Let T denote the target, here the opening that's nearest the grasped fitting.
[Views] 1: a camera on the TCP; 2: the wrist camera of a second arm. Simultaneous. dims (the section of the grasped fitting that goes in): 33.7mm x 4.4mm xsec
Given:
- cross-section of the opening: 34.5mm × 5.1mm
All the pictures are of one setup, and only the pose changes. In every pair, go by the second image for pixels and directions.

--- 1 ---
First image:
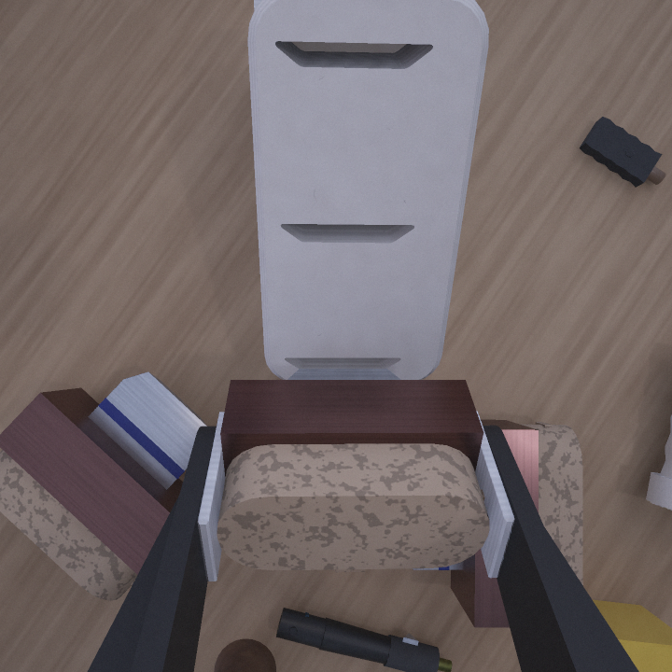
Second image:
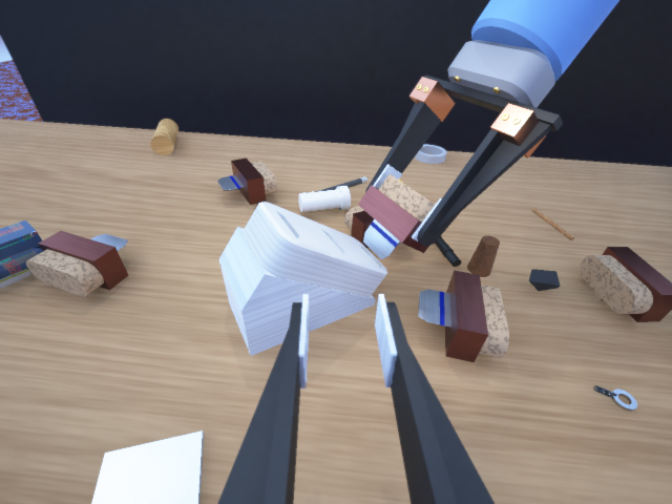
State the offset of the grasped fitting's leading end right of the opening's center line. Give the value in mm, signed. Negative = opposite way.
0.0
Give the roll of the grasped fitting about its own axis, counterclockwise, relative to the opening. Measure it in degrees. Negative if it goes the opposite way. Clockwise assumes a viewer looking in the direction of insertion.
0
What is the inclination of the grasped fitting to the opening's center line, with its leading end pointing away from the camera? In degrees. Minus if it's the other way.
0

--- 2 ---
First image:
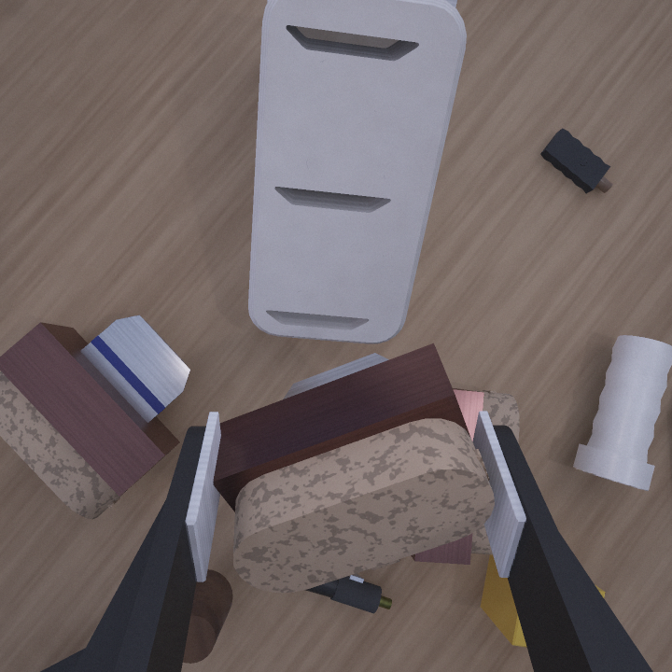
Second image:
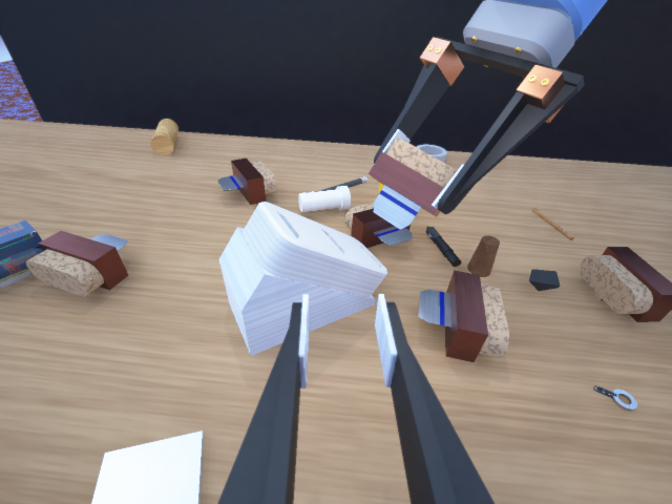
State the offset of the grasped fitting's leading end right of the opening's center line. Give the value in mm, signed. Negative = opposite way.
-4.9
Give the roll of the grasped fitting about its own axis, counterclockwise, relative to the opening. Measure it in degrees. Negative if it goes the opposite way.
29
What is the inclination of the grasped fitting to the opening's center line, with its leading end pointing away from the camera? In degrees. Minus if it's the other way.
-3

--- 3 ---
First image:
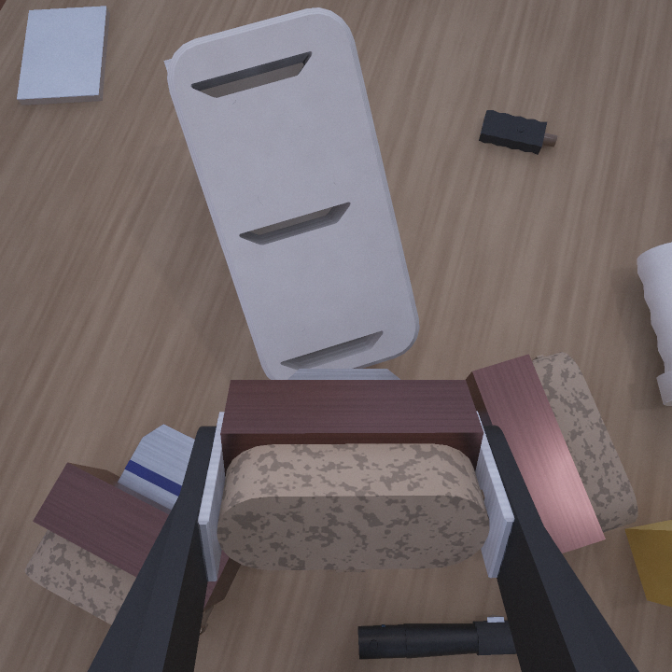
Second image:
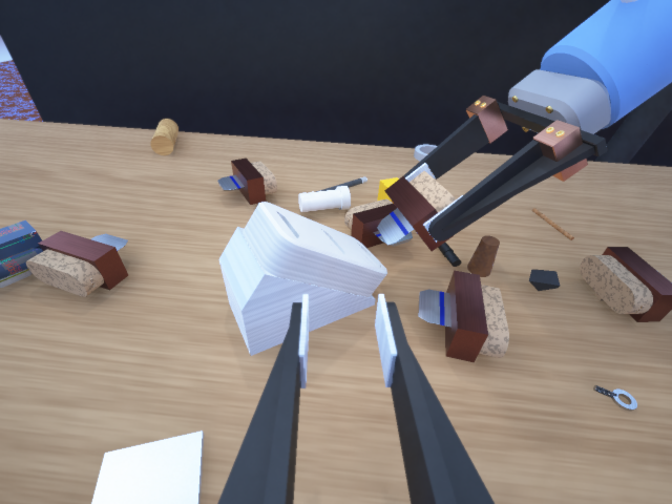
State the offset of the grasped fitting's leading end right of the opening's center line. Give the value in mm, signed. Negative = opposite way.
0.0
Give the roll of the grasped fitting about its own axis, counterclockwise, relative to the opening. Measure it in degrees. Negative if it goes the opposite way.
-15

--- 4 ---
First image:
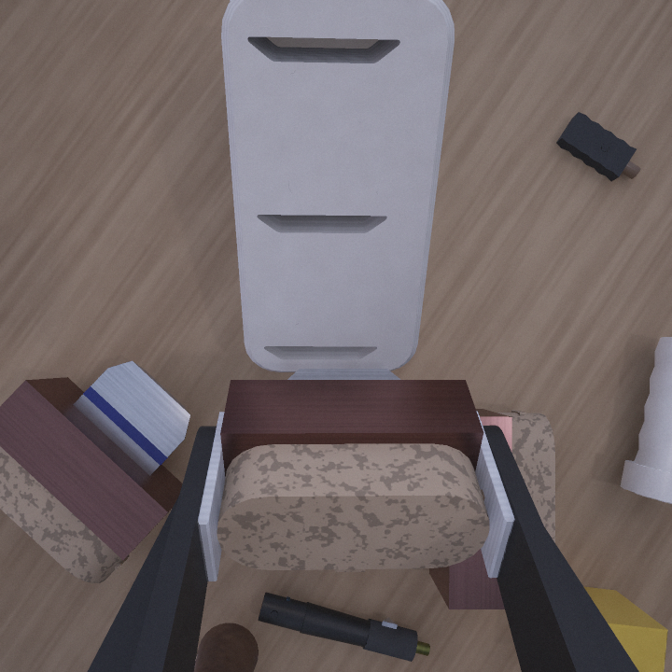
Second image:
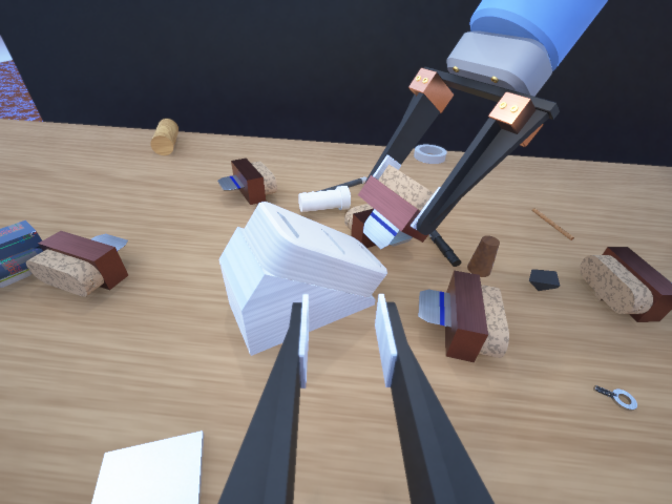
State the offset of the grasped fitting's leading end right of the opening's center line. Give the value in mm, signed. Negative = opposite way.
-5.0
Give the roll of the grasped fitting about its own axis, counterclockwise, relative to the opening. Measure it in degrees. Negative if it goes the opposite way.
0
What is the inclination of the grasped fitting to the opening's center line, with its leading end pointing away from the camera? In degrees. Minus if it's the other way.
0

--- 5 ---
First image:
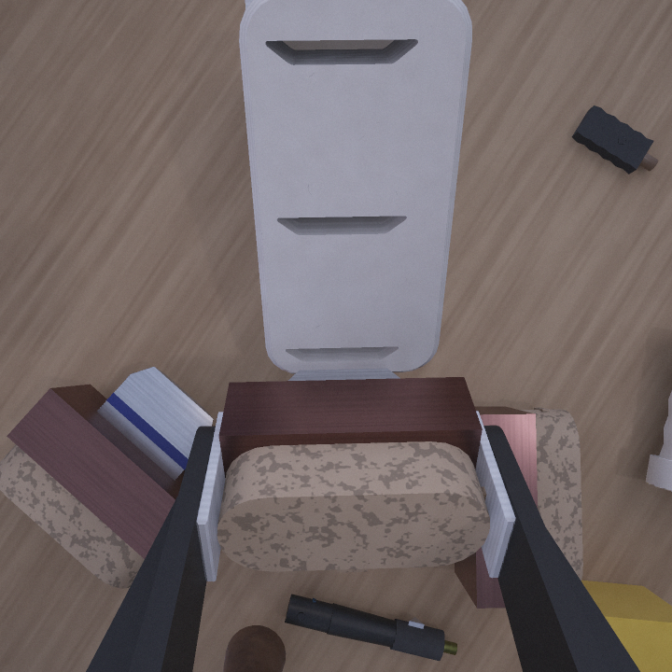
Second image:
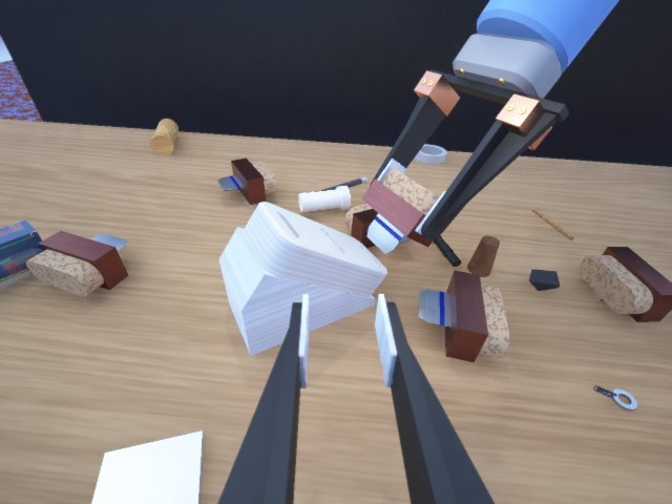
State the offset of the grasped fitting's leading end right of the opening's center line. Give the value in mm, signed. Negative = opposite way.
0.0
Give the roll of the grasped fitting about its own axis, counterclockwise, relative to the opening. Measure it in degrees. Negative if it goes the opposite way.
0
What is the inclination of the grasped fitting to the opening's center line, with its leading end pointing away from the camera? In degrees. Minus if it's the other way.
0
